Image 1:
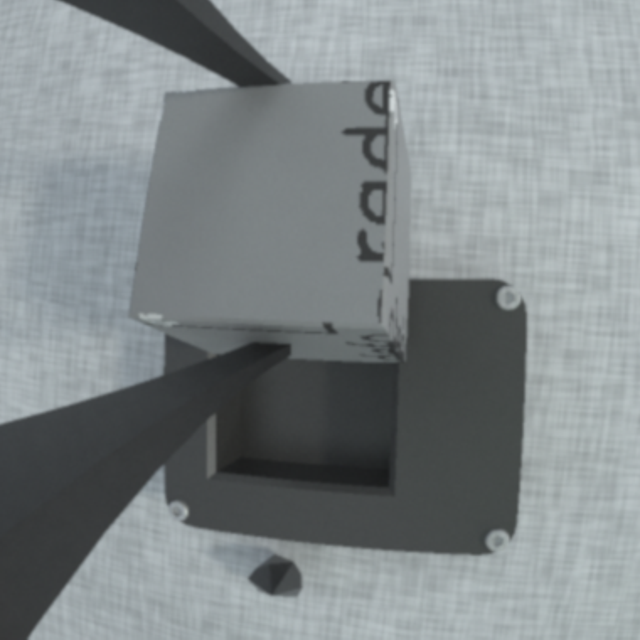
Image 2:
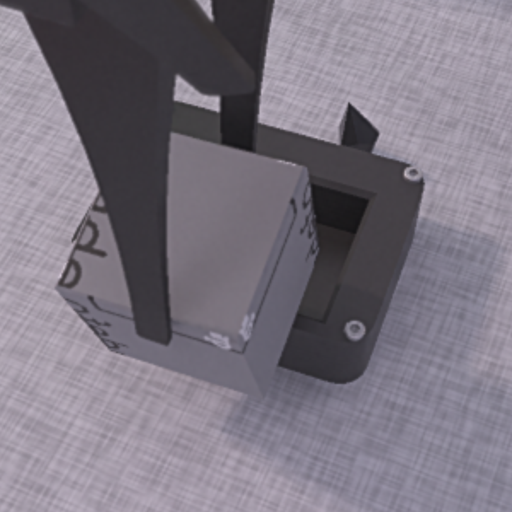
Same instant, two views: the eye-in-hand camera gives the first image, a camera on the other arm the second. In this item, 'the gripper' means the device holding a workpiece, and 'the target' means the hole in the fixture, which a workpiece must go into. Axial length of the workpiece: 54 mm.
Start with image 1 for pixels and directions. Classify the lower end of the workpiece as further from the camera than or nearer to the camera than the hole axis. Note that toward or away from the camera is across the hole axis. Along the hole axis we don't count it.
nearer

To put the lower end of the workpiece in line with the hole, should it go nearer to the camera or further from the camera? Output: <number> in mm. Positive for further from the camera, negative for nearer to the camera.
12.3

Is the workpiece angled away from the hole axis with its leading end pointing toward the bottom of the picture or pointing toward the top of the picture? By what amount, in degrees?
12 degrees down

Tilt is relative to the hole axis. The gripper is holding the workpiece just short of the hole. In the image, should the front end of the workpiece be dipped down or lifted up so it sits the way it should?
up

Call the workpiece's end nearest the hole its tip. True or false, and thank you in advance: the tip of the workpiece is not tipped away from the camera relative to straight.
False

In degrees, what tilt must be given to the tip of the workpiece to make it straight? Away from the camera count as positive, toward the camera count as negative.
-4°
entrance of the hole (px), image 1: (298, 394)
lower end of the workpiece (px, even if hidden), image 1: (314, 264)
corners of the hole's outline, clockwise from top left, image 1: (214, 299), (393, 303), (388, 489), (213, 473)
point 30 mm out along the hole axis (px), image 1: (266, 409)
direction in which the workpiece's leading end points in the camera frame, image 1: [0.21, 0.30, 0.93]
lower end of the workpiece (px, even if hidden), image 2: (215, 301)
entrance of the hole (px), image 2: (272, 232)
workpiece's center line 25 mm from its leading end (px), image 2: (201, 269)
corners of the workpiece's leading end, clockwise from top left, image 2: (172, 212), (316, 252), (262, 397), (113, 350)
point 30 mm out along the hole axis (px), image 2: (272, 175)
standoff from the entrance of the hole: 7.7 mm
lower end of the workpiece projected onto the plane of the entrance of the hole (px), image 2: (217, 313)
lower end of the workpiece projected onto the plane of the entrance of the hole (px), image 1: (320, 266)

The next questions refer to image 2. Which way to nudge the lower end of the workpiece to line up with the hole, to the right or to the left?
right

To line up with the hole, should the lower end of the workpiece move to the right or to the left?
right
